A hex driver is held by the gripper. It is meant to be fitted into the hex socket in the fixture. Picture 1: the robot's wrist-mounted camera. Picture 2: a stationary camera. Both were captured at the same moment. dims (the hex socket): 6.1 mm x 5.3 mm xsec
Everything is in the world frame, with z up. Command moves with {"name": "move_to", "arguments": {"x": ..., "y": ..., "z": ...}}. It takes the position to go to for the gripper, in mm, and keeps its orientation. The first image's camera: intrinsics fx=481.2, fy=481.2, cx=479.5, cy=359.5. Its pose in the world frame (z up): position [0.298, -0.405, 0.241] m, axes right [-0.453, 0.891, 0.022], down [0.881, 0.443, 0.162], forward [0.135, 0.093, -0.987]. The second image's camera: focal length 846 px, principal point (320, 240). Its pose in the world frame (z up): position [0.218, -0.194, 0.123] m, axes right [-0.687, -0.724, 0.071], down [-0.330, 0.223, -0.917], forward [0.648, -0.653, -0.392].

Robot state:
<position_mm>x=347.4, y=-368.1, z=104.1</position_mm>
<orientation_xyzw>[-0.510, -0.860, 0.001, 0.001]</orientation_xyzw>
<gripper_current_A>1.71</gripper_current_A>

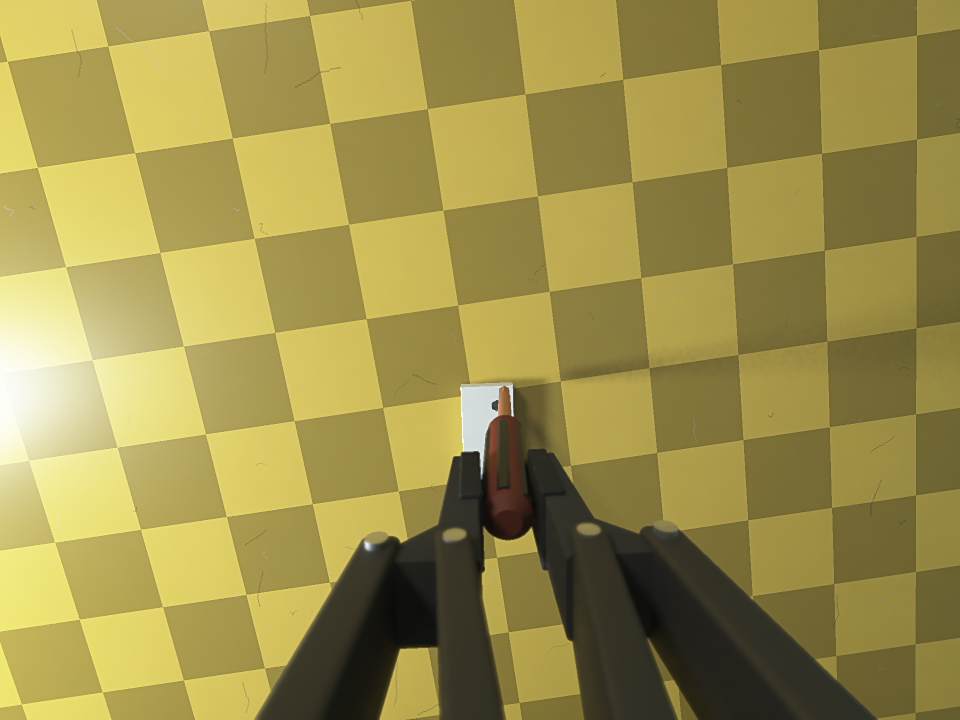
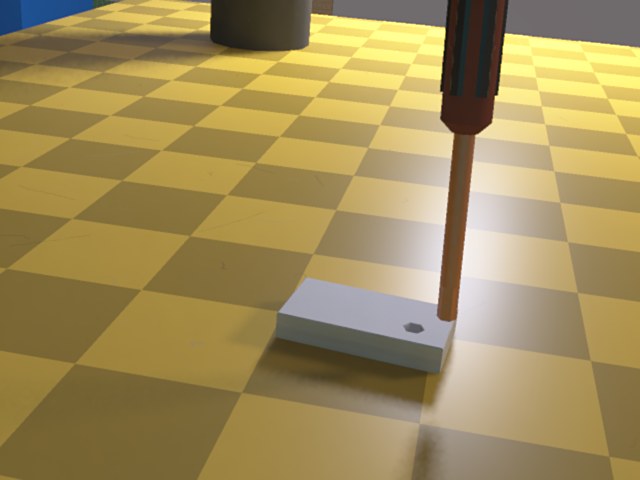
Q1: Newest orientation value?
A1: [-0.510, -0.860, 0.001, 0.001]
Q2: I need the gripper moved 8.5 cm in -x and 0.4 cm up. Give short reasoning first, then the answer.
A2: Now at x=347.4, y=-368.1, z=104.1
Move by x=-85.0, y=0.0, z=4.0
x: 347.4 - 85.0 = 262.4
y: -368.1 + 0.0 = -368.1
z: 104.1 + 4.0 = 108.1
So: {"name": "move_to", "arguments": {"x": 262.4, "y": -368.1, "z": 108.1}}
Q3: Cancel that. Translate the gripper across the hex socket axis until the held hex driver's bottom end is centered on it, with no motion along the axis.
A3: {"name": "move_to", "arguments": {"x": 356.9, "y": -366.4, "z": 104.1}}
